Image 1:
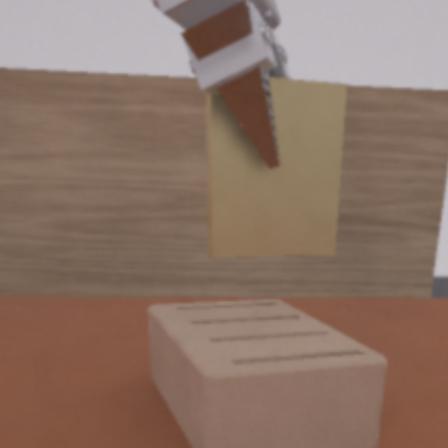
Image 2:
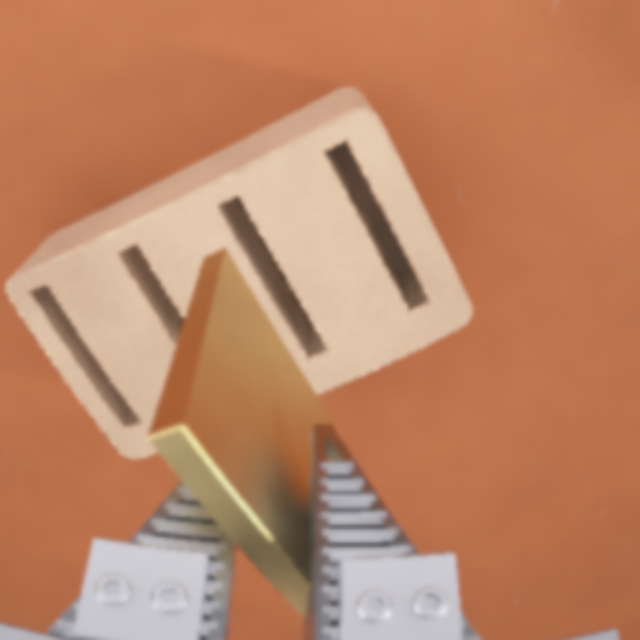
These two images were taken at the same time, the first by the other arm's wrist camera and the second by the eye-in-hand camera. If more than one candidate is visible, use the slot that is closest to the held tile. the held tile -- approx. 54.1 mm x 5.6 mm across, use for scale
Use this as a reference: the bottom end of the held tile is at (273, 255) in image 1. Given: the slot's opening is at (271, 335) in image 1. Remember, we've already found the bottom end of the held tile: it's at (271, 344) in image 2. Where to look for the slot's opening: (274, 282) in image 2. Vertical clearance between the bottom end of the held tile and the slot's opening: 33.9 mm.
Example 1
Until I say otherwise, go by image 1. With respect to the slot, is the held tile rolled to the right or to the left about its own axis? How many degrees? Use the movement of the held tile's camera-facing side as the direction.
0°
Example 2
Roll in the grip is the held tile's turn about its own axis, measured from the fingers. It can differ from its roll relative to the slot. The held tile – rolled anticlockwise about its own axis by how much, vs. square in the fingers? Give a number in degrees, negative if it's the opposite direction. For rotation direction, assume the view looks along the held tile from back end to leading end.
30
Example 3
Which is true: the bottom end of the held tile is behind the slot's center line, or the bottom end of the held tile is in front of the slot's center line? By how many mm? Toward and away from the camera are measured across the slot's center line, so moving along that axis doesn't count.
behind, 0.1 mm
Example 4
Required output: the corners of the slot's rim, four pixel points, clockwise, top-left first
(208, 337), (324, 330), (330, 333), (212, 341)
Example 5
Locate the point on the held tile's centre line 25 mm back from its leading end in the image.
(275, 190)
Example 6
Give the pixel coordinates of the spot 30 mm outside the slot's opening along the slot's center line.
(273, 265)
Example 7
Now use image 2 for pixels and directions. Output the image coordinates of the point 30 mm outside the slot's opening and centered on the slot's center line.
(272, 336)
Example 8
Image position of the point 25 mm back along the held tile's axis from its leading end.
(268, 407)
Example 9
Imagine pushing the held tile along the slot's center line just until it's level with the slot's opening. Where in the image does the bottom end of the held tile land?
(274, 282)
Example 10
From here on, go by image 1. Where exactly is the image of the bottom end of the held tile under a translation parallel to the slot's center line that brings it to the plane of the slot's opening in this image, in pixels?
(271, 335)
